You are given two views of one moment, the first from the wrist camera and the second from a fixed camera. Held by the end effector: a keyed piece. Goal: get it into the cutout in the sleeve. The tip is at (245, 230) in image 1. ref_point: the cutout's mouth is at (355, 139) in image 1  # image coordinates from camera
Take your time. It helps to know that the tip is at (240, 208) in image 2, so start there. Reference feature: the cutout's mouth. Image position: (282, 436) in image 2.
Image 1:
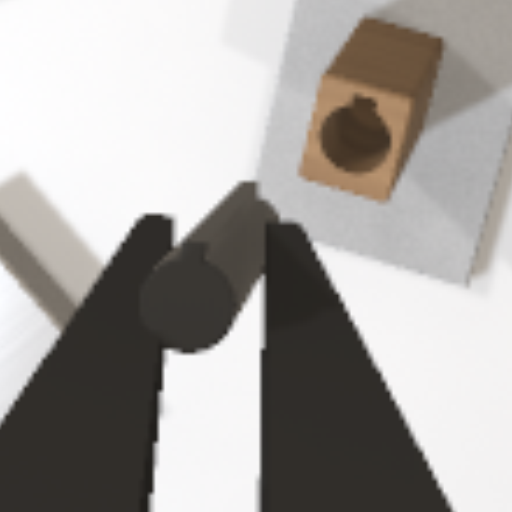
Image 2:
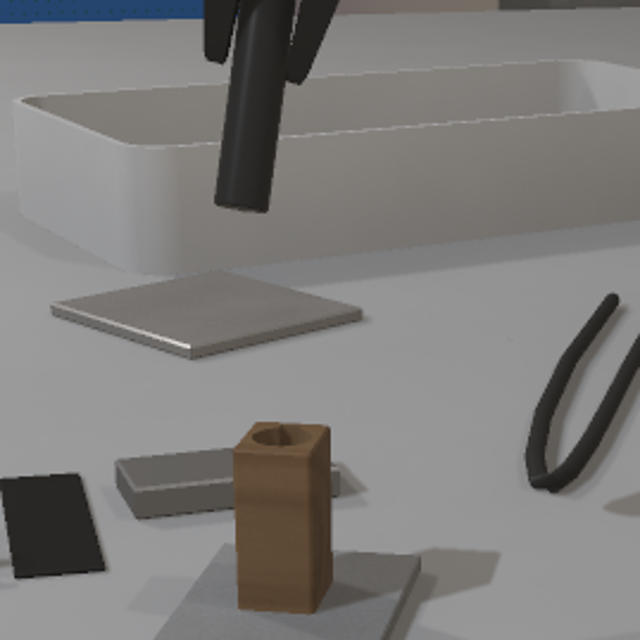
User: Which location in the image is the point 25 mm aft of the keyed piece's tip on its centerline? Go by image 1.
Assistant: (220, 262)

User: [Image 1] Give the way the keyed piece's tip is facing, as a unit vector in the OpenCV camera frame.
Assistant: [0.18, -0.10, 0.98]

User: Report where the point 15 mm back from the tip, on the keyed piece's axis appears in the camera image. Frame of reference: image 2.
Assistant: (254, 109)

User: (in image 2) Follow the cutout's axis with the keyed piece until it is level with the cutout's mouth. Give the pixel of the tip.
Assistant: (248, 434)

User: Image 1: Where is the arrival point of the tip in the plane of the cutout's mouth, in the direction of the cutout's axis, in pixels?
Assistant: (314, 124)

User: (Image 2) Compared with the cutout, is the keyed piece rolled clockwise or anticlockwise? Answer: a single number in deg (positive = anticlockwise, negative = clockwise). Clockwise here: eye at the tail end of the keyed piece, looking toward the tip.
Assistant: 9

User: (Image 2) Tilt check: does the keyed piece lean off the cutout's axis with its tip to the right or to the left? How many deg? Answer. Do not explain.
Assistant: 9° left

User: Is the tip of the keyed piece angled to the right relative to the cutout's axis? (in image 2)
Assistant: no

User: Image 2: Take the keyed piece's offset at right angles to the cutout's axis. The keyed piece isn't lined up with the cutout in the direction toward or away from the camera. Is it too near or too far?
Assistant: Too far

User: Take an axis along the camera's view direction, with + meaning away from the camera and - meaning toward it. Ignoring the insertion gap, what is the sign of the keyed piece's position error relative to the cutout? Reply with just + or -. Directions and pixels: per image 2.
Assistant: +

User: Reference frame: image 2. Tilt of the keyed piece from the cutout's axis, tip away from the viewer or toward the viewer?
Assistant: toward

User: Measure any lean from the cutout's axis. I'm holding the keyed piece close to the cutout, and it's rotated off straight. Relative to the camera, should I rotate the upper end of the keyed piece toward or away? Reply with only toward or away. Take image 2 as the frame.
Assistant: toward

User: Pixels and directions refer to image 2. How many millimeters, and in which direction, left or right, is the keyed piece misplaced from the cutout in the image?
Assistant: 5.3 mm, left

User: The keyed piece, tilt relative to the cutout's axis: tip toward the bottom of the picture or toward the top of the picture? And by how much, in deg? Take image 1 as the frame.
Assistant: 16° down

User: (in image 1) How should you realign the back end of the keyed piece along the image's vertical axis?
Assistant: Tilt it down

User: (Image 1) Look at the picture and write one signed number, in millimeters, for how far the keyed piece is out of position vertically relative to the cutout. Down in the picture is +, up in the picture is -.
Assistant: -1.4 mm

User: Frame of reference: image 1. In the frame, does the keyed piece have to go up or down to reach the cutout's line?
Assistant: It has to go down in the frame.
